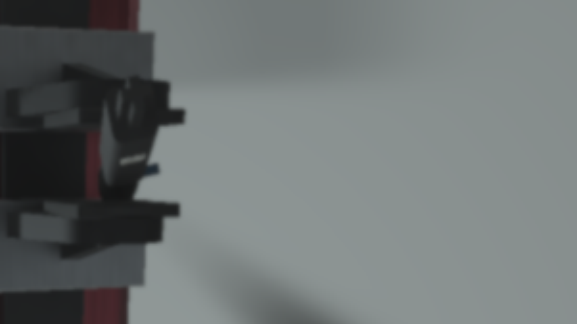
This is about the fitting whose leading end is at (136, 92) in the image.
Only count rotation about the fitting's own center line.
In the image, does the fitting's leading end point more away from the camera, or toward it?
toward
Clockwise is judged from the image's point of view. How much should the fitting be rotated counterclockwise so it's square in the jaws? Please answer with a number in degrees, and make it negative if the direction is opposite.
-12.4
